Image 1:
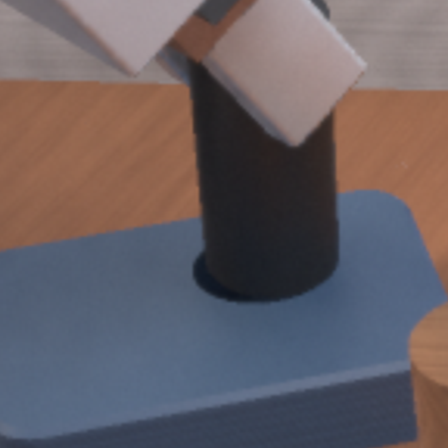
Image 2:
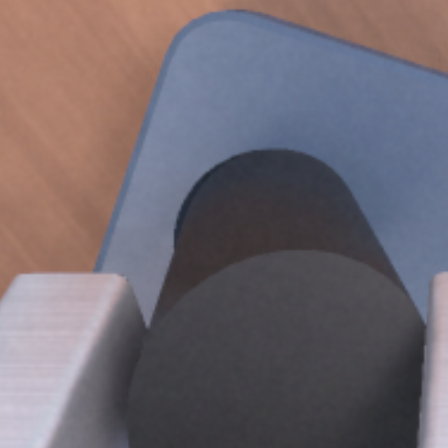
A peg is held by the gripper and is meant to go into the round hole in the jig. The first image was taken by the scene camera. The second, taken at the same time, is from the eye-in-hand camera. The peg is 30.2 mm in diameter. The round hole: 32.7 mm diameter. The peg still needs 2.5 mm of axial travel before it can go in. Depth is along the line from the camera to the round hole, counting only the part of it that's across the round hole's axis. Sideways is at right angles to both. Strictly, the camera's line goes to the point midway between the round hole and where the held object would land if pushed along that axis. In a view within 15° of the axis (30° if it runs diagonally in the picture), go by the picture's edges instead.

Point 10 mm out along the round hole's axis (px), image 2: [260, 258]
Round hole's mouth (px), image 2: [268, 241]

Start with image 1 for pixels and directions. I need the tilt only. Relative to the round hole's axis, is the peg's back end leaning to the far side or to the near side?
Near side

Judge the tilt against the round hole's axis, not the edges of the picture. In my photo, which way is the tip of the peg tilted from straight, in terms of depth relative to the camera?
Away from the camera
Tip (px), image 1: [272, 254]

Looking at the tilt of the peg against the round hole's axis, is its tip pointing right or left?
Left
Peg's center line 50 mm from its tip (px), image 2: [285, 348]
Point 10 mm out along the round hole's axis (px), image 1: [258, 226]
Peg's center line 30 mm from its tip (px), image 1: [265, 146]
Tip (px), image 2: [273, 235]
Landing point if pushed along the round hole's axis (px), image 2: [275, 231]
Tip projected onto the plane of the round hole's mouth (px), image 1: [273, 264]
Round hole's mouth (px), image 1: [264, 264]

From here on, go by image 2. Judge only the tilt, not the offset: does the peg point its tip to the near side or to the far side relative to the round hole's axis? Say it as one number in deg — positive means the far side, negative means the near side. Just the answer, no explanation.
+4

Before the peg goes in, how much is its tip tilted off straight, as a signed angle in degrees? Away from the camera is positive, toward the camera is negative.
+4°

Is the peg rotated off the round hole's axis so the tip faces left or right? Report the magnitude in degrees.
Left, 8°

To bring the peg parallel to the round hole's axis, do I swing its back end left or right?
Left
